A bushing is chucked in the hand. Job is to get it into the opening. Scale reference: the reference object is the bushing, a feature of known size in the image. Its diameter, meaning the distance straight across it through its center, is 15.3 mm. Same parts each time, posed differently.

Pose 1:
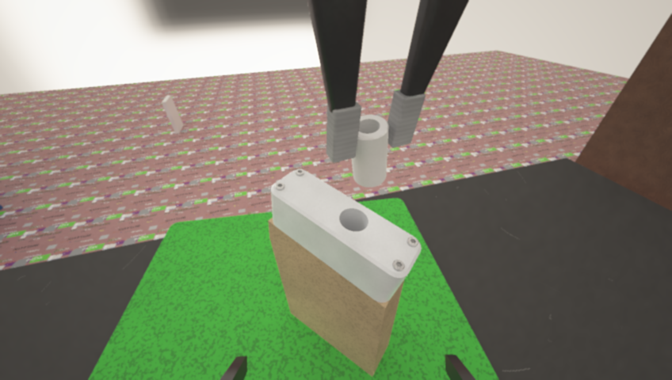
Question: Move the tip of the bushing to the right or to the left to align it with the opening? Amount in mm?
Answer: 1.0 mm left

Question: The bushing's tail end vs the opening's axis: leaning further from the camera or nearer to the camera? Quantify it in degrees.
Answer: 11 degrees nearer

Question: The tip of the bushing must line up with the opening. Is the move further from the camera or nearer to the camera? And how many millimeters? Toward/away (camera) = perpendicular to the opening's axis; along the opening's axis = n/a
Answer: 6.6 mm nearer
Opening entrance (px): [353, 219]

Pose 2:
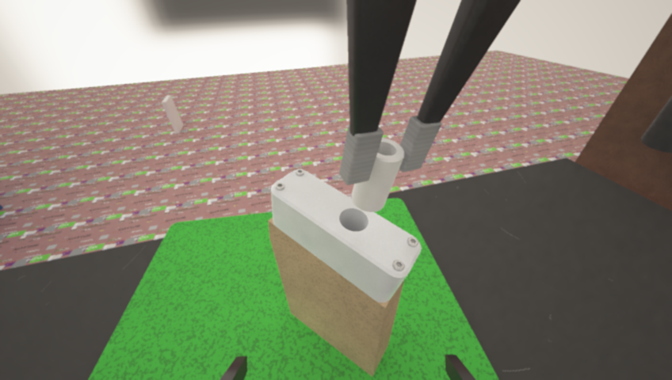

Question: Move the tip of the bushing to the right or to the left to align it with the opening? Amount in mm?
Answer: 3.6 mm left

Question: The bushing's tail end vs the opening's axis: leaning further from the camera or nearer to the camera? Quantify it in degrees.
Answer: 0 degrees

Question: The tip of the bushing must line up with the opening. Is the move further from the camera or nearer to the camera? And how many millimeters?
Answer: 4.0 mm further
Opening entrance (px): [353, 219]

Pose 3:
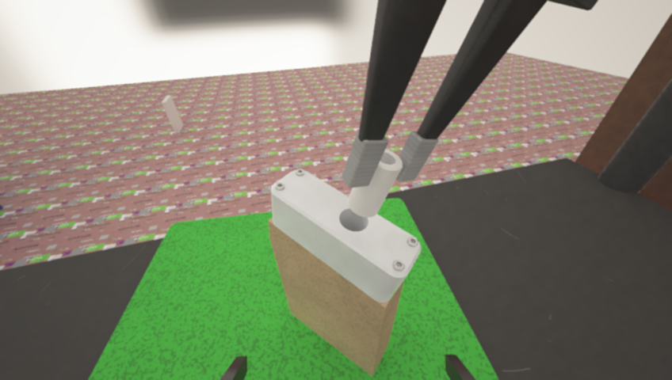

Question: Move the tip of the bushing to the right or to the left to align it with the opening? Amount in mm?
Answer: 2.2 mm left

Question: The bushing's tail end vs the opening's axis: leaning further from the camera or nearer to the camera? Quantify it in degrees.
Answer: 5 degrees further

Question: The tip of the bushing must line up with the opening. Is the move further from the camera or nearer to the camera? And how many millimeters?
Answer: 2.3 mm further
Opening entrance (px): [353, 219]
